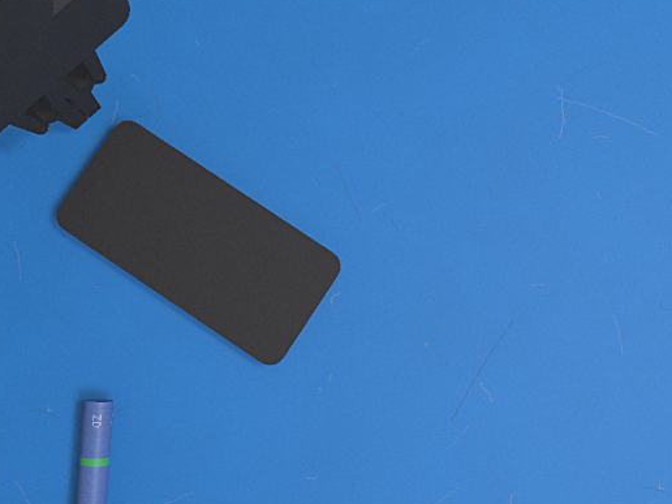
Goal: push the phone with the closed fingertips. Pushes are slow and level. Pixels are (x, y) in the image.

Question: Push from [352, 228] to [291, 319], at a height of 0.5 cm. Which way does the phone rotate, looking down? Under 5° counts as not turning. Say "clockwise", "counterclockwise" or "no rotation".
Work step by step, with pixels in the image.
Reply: In the image, it goes mostly down.
The center of mass is at [198, 241].
The push's line passes right of the center of mass.
Pushing down, right of the center of mass, turns it clockwise.
Answer: clockwise
